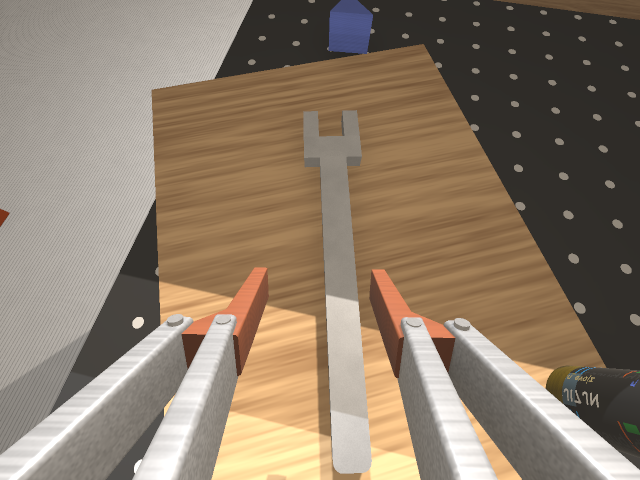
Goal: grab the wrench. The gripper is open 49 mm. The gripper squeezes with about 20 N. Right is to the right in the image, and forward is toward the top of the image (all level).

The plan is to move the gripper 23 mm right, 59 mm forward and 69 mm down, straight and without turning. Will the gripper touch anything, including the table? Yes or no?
No
